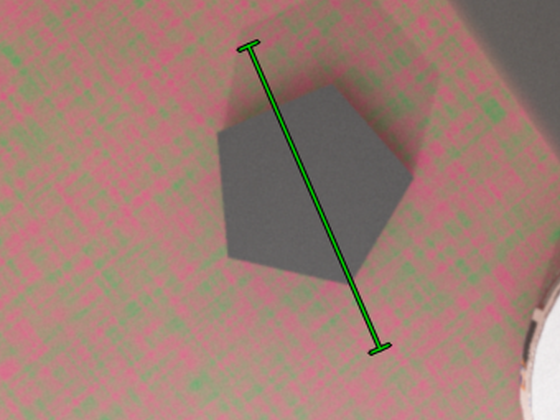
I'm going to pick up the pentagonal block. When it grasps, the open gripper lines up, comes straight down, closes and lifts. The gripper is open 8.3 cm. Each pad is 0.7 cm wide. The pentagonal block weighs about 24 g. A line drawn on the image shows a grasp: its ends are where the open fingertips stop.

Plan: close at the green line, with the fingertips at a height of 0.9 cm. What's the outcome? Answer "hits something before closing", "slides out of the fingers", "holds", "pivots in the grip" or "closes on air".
holds
